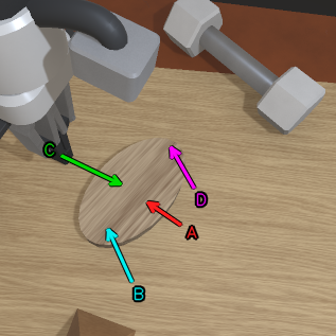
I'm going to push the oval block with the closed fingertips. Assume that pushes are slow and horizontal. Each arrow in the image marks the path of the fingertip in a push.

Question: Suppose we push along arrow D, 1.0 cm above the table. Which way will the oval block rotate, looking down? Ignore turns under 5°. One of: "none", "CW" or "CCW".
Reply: CCW
